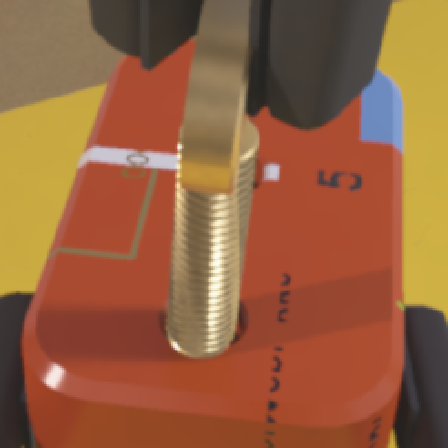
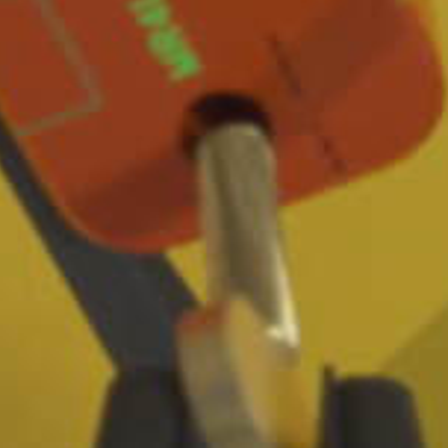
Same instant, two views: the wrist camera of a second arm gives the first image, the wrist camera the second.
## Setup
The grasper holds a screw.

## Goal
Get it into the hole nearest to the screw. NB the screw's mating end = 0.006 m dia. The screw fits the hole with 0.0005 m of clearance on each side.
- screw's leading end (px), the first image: (200, 331)
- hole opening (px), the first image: (203, 317)
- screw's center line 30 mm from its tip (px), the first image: (225, 69)
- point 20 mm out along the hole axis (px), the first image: (210, 140)
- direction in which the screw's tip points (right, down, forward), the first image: [-0.09, 0.75, 0.66]
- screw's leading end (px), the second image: (233, 154)
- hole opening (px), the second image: (223, 131)
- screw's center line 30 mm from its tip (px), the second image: (264, 427)
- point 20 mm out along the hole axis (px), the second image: (217, 286)
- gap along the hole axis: 0.4 mm
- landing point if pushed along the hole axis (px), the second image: (233, 151)
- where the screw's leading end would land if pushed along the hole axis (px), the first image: (200, 334)
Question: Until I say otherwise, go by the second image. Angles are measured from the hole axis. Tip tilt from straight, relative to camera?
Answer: 3° toward the camera.
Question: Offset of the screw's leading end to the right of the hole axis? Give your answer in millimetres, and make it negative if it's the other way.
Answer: +0.8
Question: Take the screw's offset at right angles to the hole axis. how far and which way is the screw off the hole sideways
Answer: 0.8 mm right
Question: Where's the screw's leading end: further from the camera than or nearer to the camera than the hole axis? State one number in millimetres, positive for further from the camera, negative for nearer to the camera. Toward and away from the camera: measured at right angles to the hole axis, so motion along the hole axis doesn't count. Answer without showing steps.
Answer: +1.8
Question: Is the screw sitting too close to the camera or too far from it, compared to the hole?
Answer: Too far
